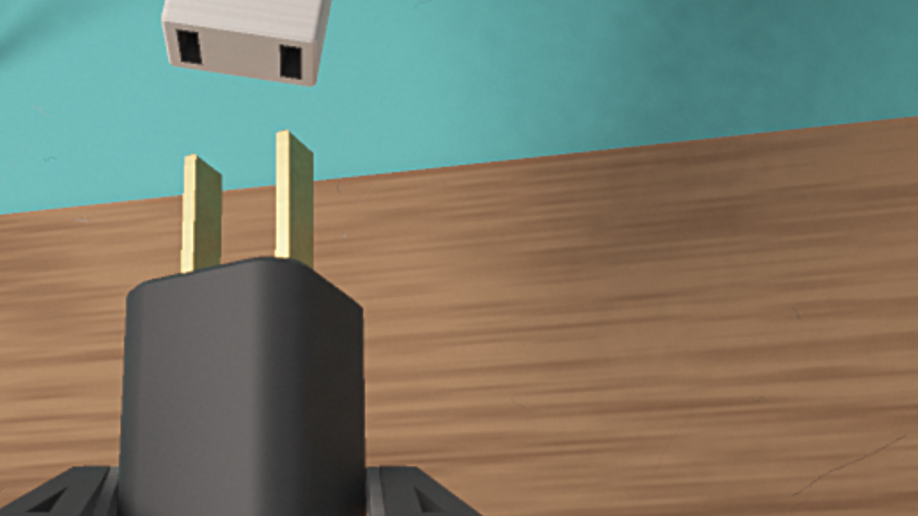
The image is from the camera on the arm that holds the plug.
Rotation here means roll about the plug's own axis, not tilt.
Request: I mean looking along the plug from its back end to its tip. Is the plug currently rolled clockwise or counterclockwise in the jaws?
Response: Counterclockwise
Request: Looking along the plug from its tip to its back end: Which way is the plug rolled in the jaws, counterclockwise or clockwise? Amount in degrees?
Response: Clockwise, 28°
